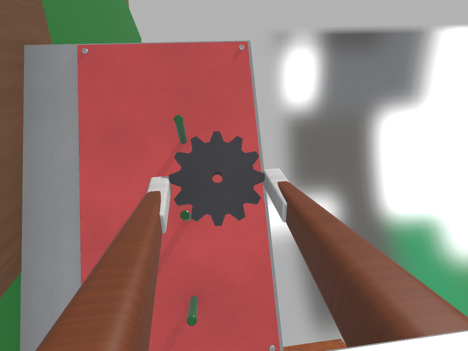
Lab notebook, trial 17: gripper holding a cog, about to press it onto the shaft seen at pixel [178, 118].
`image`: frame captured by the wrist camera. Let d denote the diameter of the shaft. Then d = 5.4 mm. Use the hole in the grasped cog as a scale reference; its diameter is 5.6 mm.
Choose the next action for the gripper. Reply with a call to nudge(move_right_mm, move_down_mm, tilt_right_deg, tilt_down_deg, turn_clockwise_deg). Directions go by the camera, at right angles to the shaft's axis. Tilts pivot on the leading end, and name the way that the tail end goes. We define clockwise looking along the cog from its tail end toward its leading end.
nudge(-22.2, -37.8, 2, 1, 0)
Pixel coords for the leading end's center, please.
(217, 179)
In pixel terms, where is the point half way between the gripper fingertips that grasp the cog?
(217, 180)
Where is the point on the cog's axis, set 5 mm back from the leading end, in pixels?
(217, 178)
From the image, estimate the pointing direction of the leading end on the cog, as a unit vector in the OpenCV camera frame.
[-0.07, 0.17, 0.98]
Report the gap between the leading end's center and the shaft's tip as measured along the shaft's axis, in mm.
15 mm
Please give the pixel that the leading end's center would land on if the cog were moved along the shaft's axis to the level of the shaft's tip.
(216, 183)
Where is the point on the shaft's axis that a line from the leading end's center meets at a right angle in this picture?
(176, 109)
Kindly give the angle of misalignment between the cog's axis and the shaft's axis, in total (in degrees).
2°
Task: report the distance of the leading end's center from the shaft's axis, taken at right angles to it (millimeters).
44 mm
